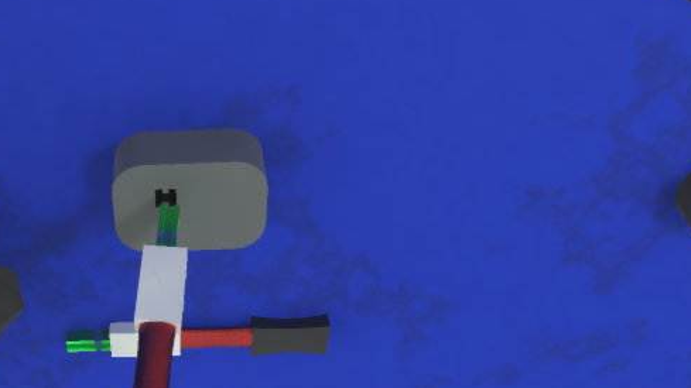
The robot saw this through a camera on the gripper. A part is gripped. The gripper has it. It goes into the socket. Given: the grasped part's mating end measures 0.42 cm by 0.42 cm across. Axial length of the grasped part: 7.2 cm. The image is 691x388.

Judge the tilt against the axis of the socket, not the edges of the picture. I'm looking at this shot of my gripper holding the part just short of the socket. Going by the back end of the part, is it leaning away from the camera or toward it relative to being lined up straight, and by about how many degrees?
Away from the camera, 11°

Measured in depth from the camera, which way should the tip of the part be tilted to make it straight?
Away from the camera

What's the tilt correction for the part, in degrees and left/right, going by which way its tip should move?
5° left

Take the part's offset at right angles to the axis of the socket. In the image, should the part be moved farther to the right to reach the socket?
No

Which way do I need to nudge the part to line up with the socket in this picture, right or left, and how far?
Left, 1 mm

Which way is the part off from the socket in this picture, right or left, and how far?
Right, 1 mm

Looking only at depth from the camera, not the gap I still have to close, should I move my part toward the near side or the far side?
Toward the near side.

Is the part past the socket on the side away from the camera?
Yes
